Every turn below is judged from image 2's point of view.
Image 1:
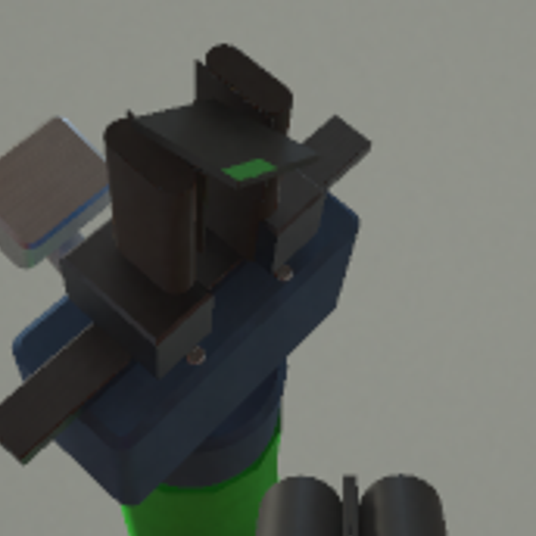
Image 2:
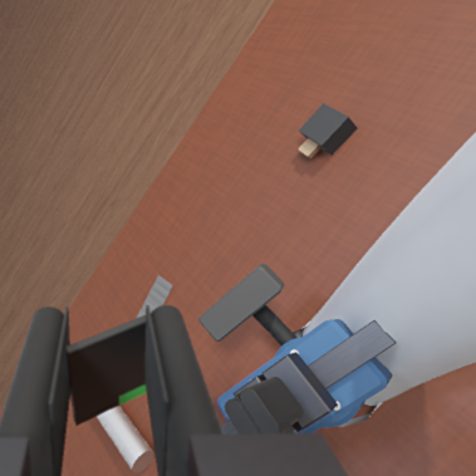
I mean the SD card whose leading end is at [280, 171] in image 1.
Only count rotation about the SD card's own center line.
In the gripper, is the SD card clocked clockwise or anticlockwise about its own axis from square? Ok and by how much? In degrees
Anticlockwise, 25°
